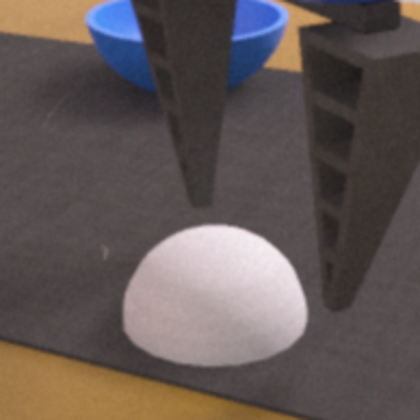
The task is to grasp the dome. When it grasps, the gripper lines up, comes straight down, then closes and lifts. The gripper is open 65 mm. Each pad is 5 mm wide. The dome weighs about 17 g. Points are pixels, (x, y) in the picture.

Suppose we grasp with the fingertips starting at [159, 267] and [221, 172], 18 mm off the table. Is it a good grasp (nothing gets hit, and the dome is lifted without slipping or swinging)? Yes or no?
No
